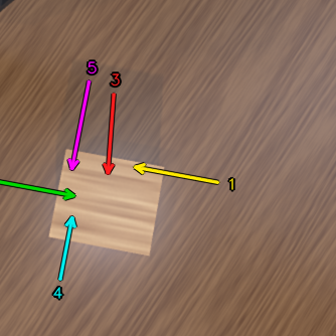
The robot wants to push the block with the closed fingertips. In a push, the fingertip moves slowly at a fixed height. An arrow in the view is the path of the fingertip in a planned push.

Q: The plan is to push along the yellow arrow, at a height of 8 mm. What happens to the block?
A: It slides, and turns counterclockwise by about 35° (seen from above).
